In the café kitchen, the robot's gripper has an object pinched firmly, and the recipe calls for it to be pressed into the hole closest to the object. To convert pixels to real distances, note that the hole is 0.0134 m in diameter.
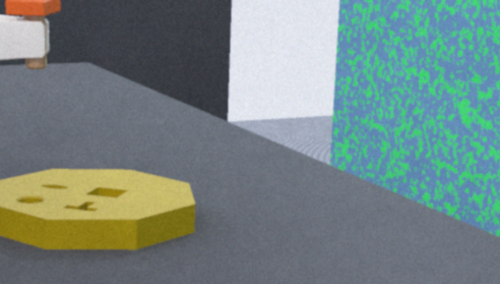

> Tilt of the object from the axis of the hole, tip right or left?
right
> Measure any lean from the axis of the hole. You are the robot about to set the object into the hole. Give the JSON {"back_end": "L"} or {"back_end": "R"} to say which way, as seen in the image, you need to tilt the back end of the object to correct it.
{"back_end": "R"}
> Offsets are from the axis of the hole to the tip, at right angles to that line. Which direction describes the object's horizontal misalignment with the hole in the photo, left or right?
Right
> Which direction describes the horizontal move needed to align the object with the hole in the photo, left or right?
Left
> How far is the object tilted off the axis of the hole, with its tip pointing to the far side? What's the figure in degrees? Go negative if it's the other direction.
1.1
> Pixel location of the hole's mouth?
[30, 199]
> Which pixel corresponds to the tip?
[36, 67]
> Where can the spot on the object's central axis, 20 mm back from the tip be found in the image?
[34, 27]
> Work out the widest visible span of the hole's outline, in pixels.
26
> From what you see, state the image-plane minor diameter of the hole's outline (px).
7
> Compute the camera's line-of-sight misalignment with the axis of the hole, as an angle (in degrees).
75.5
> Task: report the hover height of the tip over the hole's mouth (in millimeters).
67.7
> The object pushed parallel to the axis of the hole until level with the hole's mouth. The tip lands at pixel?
[37, 199]
